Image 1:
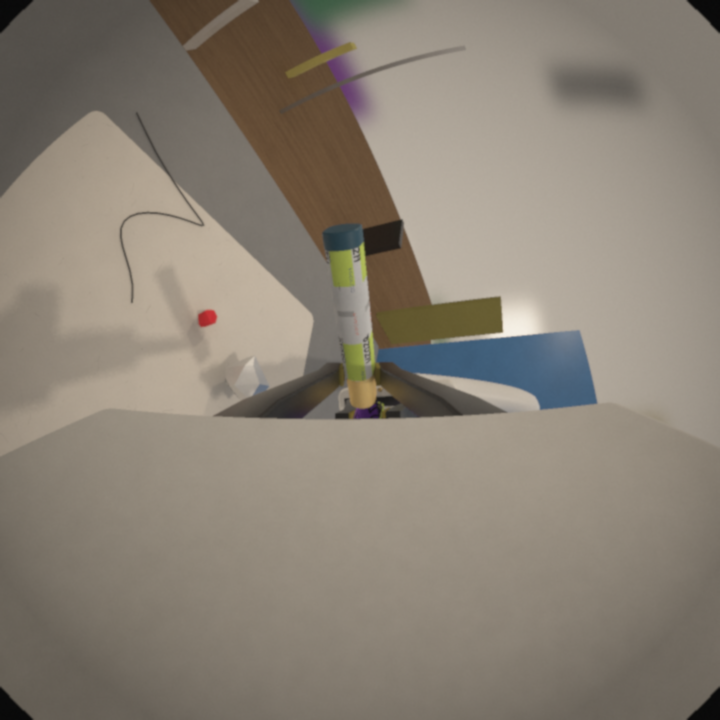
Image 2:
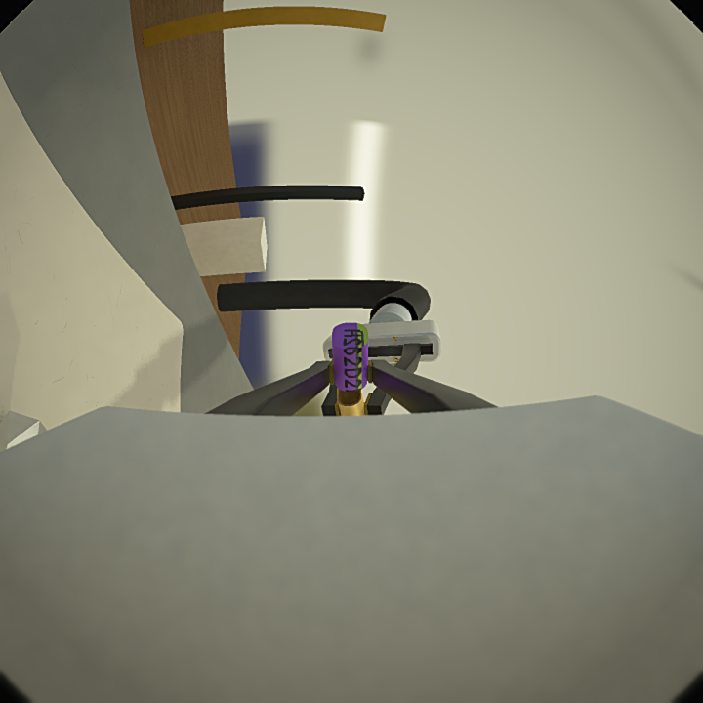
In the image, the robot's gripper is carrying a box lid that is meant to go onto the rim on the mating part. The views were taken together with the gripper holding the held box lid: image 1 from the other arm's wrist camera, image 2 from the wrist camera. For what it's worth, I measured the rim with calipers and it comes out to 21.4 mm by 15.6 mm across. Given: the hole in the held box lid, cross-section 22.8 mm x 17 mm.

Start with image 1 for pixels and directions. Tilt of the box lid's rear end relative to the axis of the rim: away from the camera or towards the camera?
towards
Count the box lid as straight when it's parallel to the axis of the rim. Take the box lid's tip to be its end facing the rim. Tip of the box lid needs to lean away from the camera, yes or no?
No
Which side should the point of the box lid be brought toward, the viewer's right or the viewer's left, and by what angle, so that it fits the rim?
The viewer's right, 5°
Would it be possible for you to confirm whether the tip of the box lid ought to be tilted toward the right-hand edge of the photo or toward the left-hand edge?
It ought to be tilted toward the right-hand edge.
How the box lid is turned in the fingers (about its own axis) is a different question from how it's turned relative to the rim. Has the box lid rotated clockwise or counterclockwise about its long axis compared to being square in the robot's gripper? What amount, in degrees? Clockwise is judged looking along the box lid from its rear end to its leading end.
0 degrees
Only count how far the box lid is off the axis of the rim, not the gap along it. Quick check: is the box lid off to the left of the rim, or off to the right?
It's off to the right.
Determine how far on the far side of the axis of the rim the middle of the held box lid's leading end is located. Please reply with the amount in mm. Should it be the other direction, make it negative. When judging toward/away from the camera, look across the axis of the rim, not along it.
-3.1
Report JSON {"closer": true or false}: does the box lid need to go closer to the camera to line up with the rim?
{"closer": false}
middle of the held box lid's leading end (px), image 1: (368, 412)
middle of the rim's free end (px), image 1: (363, 396)
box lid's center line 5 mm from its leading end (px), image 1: (370, 418)
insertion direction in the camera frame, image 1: [-0.10, -0.81, -0.57]
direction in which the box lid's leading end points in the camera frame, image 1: [-0.19, -0.88, -0.44]
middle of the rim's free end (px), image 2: (349, 392)
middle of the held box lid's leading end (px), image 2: (350, 377)
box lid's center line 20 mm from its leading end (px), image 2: (350, 350)
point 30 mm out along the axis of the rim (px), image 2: (341, 360)
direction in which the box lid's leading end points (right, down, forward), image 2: [0.01, 0.79, 0.61]
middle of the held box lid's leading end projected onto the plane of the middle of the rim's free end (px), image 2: (353, 388)
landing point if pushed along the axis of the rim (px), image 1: (367, 399)
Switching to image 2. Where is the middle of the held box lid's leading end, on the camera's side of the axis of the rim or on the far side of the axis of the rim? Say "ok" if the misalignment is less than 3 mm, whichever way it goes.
ok
